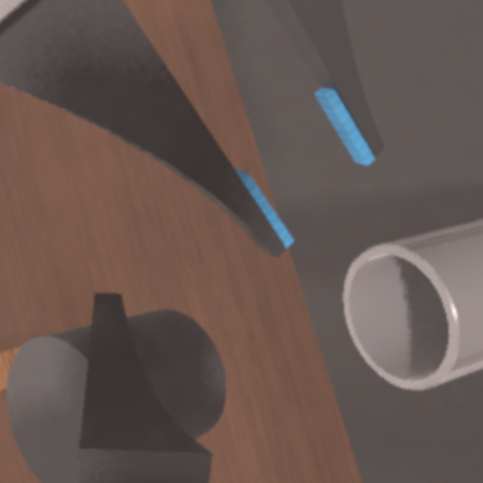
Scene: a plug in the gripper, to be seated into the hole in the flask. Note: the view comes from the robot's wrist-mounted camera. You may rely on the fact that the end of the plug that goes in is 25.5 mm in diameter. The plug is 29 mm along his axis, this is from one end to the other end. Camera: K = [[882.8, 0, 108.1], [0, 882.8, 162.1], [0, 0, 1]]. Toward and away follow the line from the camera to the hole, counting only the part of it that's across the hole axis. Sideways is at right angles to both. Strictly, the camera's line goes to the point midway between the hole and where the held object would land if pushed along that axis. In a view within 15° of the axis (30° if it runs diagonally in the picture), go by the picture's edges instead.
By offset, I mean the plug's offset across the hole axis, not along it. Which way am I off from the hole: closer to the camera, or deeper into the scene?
Deeper into the scene.

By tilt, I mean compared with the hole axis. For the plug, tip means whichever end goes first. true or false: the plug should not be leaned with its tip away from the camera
true

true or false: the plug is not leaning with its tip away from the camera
false

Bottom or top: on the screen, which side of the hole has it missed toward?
top

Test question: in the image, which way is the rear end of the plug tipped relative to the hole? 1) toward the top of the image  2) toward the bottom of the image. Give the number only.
2

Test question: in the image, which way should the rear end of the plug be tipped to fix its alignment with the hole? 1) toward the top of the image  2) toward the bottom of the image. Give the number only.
1

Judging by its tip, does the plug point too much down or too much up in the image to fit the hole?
up
